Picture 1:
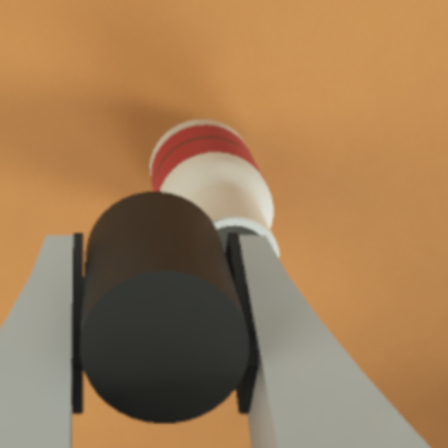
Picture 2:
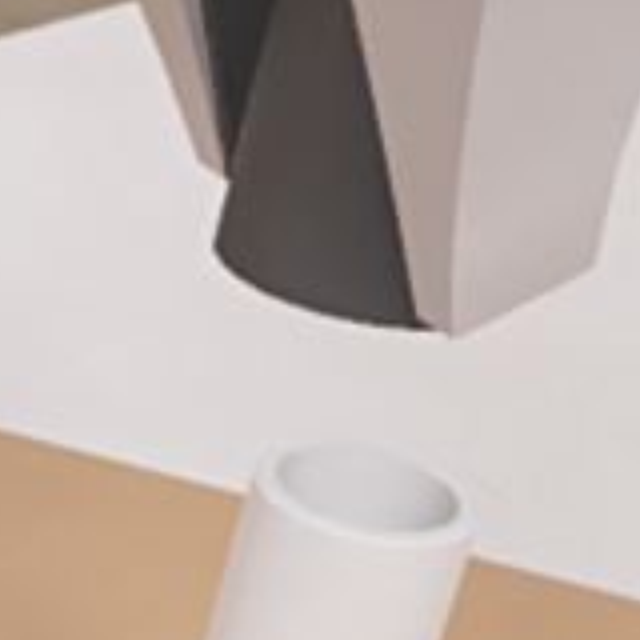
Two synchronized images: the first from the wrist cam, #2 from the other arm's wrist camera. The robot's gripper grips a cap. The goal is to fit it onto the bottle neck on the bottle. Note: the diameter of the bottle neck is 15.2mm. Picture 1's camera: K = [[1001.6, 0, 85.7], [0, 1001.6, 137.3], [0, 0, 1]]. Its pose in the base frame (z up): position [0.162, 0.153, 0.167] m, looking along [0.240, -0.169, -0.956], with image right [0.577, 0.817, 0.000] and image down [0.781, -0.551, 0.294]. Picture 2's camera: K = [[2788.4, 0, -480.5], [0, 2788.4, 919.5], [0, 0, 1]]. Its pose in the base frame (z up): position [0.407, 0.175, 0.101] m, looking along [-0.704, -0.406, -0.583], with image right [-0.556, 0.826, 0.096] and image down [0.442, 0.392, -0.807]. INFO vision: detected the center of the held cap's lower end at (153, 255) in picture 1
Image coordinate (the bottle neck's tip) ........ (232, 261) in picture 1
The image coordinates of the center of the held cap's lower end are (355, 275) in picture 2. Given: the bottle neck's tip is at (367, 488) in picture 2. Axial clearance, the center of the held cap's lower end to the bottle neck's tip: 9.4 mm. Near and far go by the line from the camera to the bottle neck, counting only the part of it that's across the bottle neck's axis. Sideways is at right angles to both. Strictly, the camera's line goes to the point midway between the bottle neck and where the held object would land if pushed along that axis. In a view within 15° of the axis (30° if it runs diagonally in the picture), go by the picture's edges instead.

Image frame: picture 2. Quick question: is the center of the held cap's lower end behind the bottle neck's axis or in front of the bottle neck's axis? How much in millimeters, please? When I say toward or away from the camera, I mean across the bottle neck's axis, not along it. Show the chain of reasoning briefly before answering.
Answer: Picture 2: leading end at (355, 275), bottle neck at (367, 488)
Picture 1: leading end at (153, 255), bottle neck at (232, 261)
Let g be the gap along the axis, d the offset away from picture 2's camera, and s the offset to the right in picture 2
s ≈ -4.8 mm
In picture 2 it looks 13.9 mm out along the axis: 0.91 g + 0.41 d + 0.01 s = 13.9
In picture 1 it looks -4.4 mm out along the axis: 0.43 g - 0.79 d - 0.44 s = -4.4
Solving: g = 9.3 mm, d = 13.3 mm
Answer: 13.3 mm behind
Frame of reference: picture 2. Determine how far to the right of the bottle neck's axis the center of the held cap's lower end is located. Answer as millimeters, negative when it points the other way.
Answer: -4.8
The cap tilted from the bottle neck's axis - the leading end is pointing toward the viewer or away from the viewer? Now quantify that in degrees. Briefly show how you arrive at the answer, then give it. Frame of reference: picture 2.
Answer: Leading end at (355, 275)
10 mm back along its center line: (397, 135)
If it were straight, that would be at (395, 136)
The difference has a component of 1.6 px away from the viewer
At about 4.69 px/mm, that's 1.6 / 4.69 = 0.3 mm
Its tail end leans asin(0.3 / 10) = 2° that way, so its leading end points toward the viewer
Answer: 2° toward
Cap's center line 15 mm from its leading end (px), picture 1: (158, 297)
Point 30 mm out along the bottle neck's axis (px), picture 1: (264, 355)
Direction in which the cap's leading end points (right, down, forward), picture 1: [0.02, -0.27, 0.96]
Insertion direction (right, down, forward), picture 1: [0.00, -0.29, 0.96]
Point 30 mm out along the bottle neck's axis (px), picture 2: (500, 50)
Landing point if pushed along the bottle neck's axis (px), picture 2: (320, 397)
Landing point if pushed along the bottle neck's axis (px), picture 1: (149, 231)
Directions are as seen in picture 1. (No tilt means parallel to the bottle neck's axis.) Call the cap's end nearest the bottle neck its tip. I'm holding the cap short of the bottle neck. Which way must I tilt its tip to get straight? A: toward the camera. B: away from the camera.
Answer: A
